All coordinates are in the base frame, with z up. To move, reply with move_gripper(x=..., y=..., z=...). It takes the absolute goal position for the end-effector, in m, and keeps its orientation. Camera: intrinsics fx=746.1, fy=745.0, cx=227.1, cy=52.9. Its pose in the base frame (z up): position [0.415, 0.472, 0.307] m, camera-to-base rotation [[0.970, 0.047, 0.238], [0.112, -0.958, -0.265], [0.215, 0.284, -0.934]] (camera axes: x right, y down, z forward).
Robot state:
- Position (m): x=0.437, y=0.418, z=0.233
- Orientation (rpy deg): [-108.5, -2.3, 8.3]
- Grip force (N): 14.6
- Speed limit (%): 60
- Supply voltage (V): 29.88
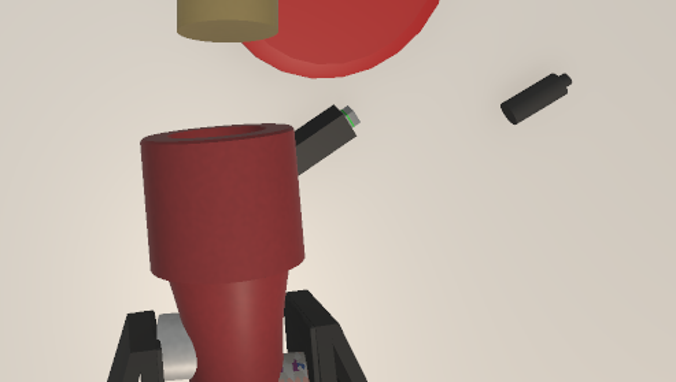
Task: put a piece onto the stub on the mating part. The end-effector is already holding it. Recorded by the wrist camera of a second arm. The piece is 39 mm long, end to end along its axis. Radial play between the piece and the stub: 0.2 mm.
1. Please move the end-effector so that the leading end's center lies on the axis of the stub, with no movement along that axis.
move_gripper(x=0.437, y=0.421, z=0.239)
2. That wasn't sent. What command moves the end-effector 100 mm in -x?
move_gripper(x=0.337, y=0.418, z=0.233)
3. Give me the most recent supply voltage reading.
29.88 V
